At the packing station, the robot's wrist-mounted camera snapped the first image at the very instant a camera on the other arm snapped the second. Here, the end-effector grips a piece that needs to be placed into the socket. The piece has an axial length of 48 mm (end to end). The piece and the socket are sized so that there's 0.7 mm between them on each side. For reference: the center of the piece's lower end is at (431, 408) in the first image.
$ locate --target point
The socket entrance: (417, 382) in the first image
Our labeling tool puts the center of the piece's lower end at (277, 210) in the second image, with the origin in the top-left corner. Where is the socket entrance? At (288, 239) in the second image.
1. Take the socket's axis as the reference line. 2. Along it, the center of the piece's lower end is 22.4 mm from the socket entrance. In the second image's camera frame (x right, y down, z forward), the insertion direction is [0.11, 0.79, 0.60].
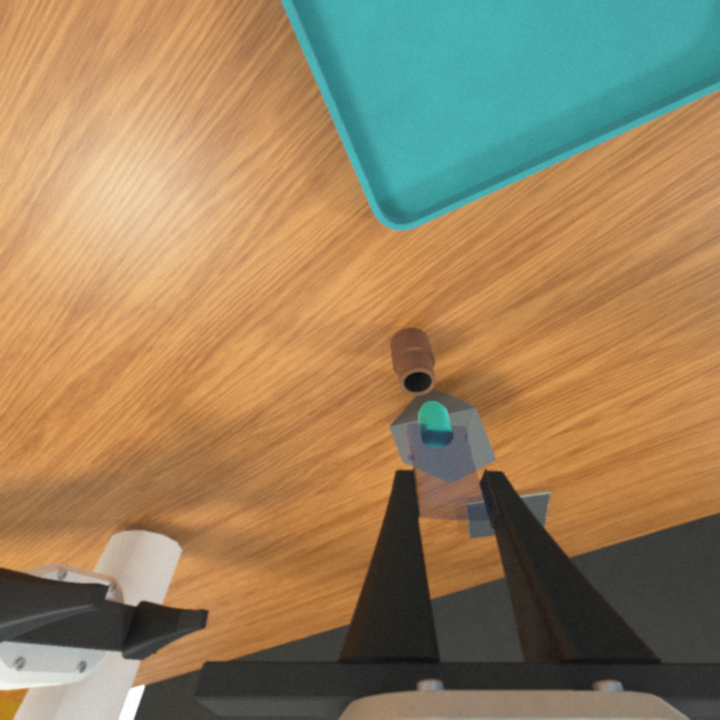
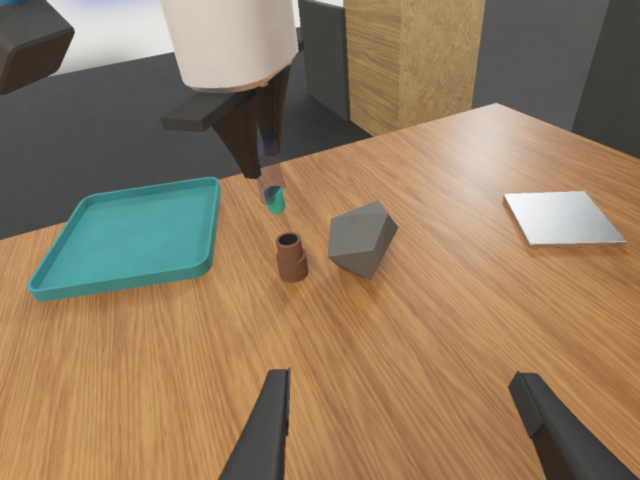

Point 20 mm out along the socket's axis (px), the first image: (423, 412)
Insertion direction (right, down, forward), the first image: [-0.02, -0.61, 0.79]
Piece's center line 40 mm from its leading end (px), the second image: (265, 158)
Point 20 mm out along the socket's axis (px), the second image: (284, 216)
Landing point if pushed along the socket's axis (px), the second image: (282, 236)
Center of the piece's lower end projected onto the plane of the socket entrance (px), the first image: (423, 374)
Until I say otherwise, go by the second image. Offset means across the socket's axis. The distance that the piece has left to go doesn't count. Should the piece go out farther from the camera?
No
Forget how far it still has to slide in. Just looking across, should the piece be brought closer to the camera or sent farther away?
closer
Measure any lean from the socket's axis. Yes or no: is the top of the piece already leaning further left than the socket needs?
yes
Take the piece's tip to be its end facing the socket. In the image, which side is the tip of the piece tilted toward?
Right
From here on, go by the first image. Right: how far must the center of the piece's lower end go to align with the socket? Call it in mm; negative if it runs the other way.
-3.6
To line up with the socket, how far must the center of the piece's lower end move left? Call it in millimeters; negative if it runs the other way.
3.6
